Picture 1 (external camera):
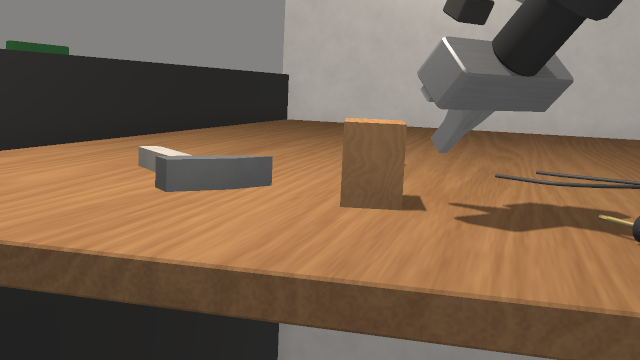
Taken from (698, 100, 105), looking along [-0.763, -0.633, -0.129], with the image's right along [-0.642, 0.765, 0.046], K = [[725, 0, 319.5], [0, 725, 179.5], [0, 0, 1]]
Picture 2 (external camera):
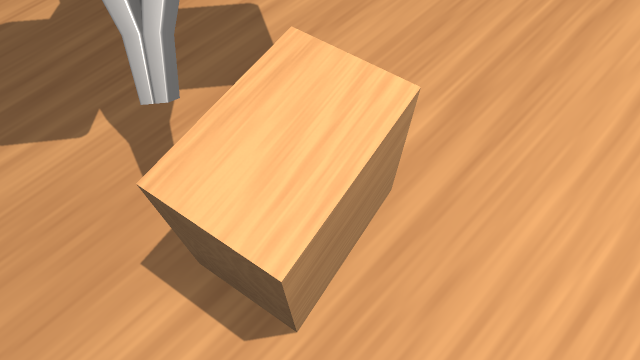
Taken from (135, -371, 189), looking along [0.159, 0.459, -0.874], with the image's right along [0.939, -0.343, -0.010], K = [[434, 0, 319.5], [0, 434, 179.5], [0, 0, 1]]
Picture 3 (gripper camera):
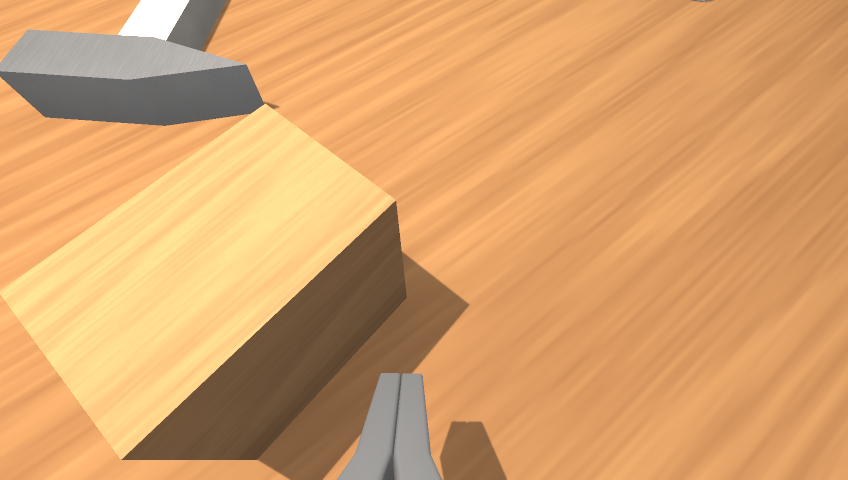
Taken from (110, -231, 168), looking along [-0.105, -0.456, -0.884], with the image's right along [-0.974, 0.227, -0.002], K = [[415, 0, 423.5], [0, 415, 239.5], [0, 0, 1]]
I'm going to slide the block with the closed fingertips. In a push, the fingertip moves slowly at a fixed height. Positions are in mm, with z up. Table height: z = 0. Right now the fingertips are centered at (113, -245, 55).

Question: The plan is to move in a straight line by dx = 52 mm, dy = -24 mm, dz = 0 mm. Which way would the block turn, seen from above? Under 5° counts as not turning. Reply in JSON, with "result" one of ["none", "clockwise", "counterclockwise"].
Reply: {"result": "clockwise"}

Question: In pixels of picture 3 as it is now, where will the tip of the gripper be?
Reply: (191, 359)

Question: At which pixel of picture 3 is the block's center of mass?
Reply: (260, 295)

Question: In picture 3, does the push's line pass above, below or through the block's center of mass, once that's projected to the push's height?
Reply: Below it

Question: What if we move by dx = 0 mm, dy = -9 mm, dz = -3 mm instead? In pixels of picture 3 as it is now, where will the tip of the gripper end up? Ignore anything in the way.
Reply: (395, 369)

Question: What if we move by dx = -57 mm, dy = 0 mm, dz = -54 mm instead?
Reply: (552, 384)
